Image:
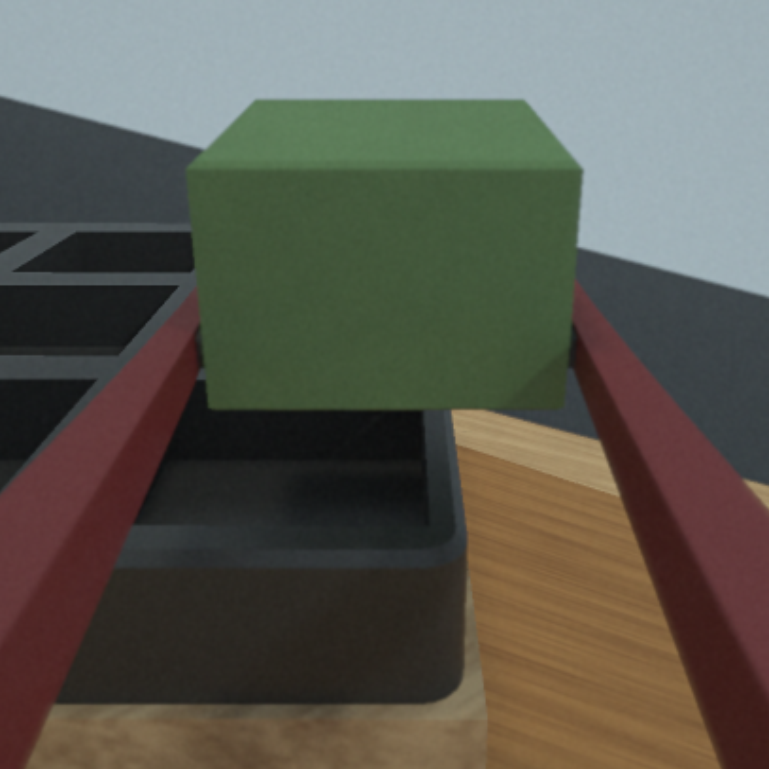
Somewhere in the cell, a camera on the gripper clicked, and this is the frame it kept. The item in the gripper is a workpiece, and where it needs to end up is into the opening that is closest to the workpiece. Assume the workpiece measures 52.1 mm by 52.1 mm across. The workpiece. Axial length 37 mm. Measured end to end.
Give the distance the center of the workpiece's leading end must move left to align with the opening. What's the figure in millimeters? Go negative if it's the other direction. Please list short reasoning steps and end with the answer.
Leading end at [389, 338], opening at [272, 440]
Gap along the axis ≈ 19.5 mm
Pushed straight in, it lands at [389, 438]
Its miss has a component of 116.7 px right
Scale that way ≈ 5.52 px/mm
Offset = 116.7 / 5.52 = 21.1 mm
So: 21.1
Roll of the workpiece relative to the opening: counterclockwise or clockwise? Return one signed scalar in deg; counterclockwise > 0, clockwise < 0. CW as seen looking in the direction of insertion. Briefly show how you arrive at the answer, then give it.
Across its leading end, its midline runs from [246, 338] to [531, 338]
Matched to the opening, that would run from [246, 338] to [531, 338]
So it's rolled about 0°
So: 0
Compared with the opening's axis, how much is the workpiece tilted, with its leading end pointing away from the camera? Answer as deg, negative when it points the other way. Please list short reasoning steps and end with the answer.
If it were straight, the workpiece would be seen about 70° from end-on
It's seen about 65° from end-on
Its back end leans 70 - 65 = 5° toward the camera, so its leading end points away from the camera
So: 5
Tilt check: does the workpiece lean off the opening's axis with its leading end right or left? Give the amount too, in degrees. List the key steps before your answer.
Leading end at [389, 338]
30 mm back along its center line: [388, 170]
If it were straight, that would be at [388, 167]
The difference has a component of 1.7 px left
At about 6.09 px/mm, that's 1.7 / 6.09 = 0.3 mm
Its back end leans asin(0.3 / 30) = 1° that way, so its leading end points right
So: right, 1 degree
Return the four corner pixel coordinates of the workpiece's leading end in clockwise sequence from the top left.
[267, 286], [514, 286], [555, 410], [217, 410]
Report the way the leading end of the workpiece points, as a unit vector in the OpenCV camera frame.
[0.00, 0.93, 0.37]
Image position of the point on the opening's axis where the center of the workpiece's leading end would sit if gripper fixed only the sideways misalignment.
[267, 339]
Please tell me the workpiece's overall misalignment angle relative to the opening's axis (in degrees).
5 degrees
